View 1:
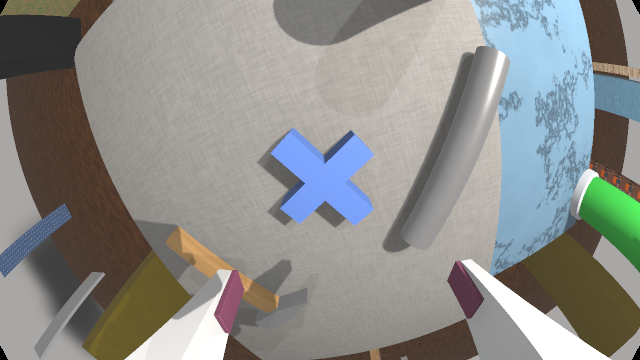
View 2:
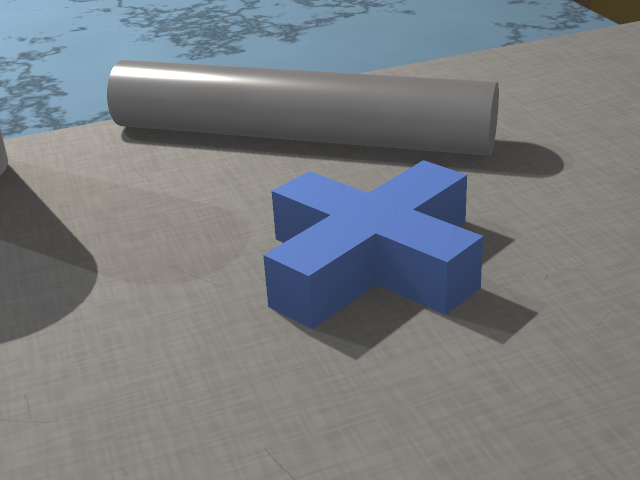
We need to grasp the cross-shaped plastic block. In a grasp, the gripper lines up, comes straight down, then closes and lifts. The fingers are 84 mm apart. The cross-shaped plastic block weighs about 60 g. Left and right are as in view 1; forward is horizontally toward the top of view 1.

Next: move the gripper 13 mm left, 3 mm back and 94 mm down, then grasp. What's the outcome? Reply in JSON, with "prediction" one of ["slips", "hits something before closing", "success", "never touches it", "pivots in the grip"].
{"prediction": "never touches it"}

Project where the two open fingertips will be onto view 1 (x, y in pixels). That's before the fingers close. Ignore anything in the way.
[263, 187] and [375, 185]

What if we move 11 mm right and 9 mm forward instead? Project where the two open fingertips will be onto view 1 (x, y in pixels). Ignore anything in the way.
[264, 265] and [477, 250]

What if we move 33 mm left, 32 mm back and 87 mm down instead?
[242, 223] and [348, 223]
